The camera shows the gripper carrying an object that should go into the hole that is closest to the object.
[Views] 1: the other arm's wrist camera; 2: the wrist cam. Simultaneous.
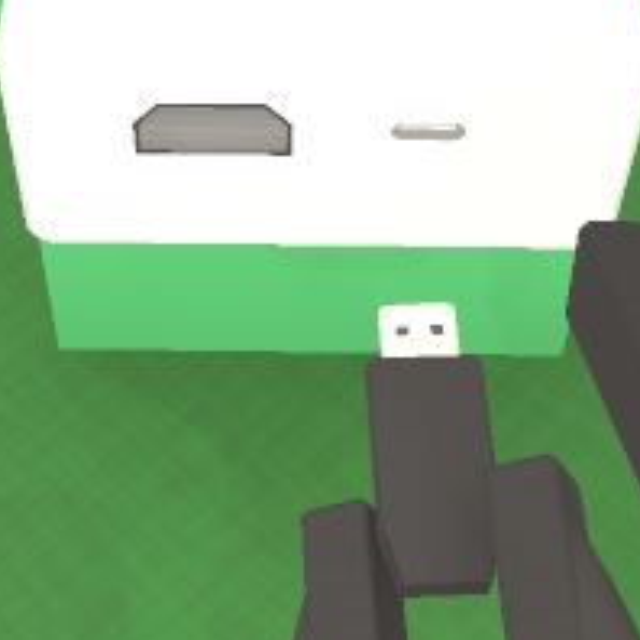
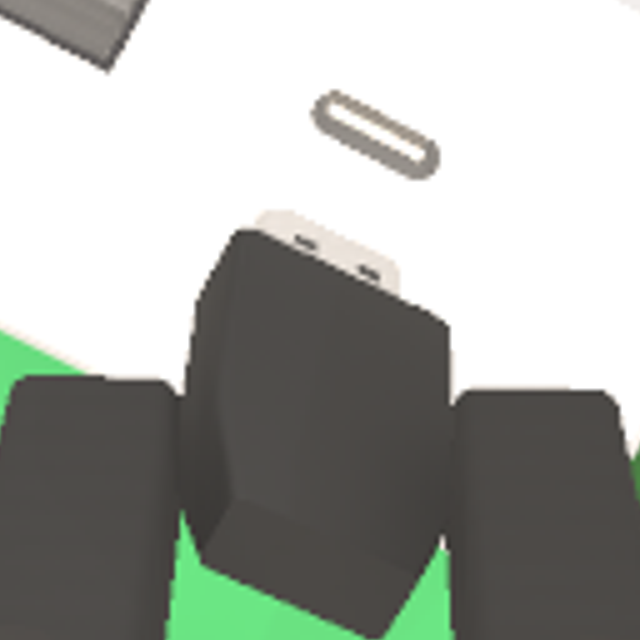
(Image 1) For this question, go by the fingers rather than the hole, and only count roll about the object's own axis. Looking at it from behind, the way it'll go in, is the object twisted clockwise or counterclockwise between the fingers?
clockwise
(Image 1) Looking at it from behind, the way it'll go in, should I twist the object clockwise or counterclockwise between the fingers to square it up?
counterclockwise
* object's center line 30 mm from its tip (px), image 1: [445, 583]
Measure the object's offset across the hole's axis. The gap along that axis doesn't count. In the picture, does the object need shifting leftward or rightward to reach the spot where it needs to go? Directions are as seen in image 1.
It needs shifting rightward.
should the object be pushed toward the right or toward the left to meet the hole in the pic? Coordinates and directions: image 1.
toward the right
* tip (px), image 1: [415, 308]
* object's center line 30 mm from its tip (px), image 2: [309, 563]
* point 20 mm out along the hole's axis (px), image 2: [373, 241]
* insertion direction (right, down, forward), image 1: [0.02, -0.75, 0.66]
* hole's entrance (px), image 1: [428, 132]
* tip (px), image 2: [327, 249]
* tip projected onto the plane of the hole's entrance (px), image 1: [405, 131]
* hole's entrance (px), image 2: [376, 136]
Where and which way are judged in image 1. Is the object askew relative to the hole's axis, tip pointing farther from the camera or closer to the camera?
closer
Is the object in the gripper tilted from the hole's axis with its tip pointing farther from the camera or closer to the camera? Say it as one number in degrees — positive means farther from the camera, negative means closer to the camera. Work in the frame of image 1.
-6.2
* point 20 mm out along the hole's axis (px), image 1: [438, 268]
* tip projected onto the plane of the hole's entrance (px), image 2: [337, 114]
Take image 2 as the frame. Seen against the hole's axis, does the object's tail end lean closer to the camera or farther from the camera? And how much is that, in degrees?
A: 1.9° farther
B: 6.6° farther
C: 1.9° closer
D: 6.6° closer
B
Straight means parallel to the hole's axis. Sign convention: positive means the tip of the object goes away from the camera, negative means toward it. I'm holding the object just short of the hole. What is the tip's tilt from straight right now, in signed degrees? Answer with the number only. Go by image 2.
-6.6
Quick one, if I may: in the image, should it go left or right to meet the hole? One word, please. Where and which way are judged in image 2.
right
